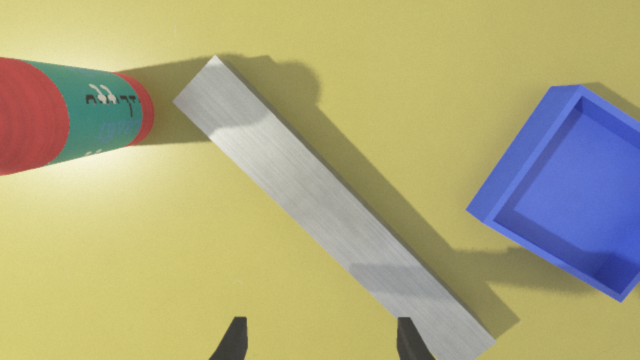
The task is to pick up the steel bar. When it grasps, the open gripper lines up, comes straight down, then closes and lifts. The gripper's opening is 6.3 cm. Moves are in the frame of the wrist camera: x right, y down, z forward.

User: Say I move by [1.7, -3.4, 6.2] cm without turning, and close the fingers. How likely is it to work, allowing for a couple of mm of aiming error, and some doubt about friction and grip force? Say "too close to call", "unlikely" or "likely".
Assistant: unlikely

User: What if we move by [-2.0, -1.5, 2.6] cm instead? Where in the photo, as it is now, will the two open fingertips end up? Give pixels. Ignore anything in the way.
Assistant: [218, 279] and [346, 279]

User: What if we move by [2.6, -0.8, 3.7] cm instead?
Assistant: [311, 287] and [431, 287]

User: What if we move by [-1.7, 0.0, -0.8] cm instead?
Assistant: [201, 340] and [359, 341]

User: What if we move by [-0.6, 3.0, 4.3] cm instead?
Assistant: [252, 354] and [368, 354]

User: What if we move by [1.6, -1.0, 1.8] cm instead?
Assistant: [288, 295] and [421, 295]
